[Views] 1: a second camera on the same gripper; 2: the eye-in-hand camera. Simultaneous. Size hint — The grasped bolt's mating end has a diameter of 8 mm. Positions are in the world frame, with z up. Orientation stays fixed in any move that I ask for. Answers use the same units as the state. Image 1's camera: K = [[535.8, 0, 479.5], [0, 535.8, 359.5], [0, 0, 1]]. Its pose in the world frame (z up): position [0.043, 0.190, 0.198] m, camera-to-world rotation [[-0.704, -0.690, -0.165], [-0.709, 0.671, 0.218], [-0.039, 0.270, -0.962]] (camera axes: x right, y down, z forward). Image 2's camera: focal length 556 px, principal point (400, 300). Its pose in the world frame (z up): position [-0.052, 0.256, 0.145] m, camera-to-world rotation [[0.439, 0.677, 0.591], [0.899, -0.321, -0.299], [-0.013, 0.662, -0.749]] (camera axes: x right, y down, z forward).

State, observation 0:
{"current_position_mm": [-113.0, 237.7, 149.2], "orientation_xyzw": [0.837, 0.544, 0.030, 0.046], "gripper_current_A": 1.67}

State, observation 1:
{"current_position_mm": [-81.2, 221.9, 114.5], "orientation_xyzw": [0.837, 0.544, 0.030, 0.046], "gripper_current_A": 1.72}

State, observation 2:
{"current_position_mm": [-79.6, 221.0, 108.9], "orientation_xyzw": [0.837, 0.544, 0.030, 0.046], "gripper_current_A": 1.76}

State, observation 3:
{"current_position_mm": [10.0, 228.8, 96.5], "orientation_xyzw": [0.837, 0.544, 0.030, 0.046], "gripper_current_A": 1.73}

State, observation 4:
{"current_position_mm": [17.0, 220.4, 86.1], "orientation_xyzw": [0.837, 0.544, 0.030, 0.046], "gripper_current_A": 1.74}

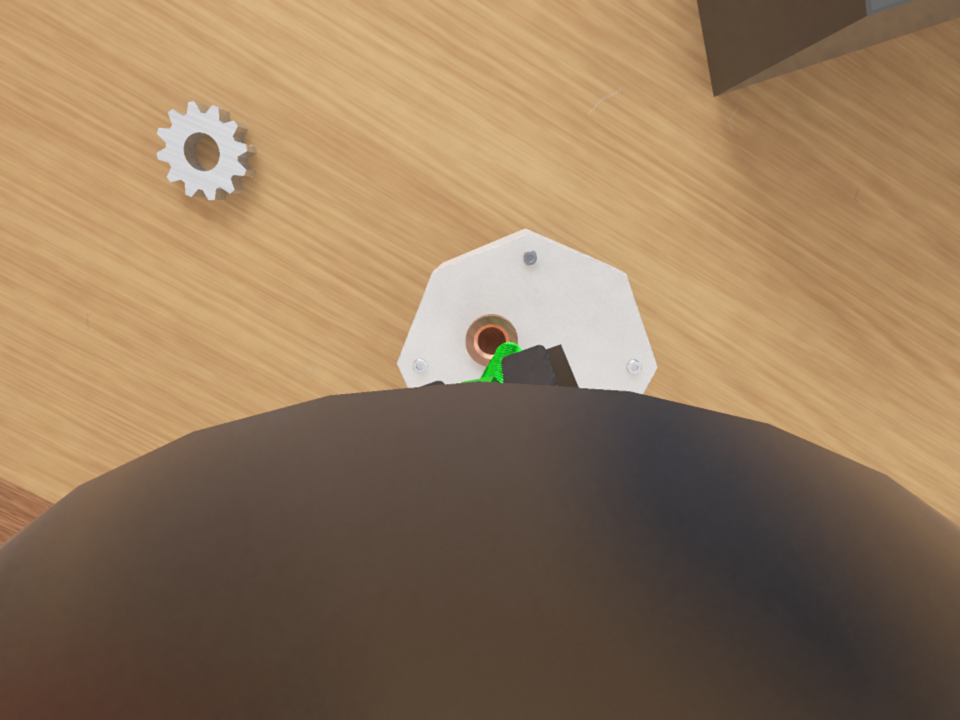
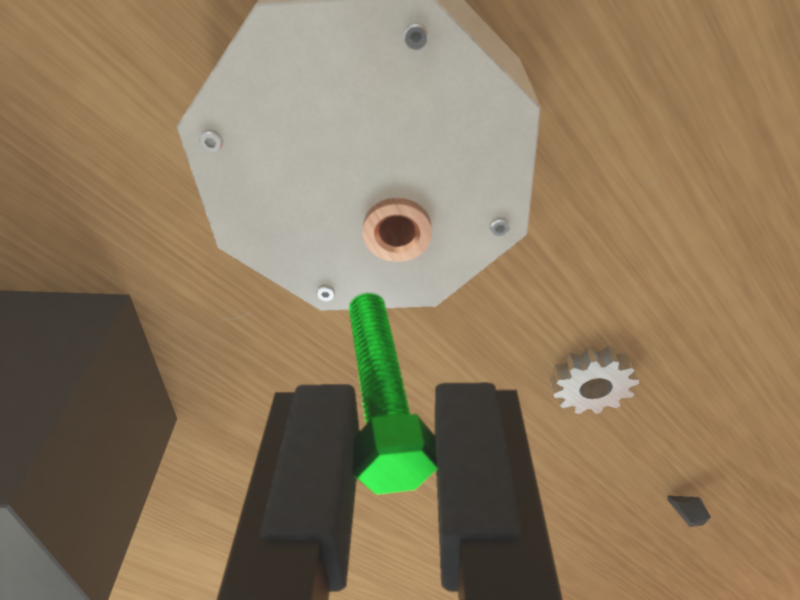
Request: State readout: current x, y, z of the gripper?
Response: [17.0, 220.4, 86.1]

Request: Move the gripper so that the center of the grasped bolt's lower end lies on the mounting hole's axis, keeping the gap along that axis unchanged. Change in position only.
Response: [2.1, 5.5, 0.0]

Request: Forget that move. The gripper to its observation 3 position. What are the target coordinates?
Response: [10.0, 228.8, 96.5]

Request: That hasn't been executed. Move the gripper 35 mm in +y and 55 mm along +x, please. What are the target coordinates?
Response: [72.0, 255.4, 86.1]
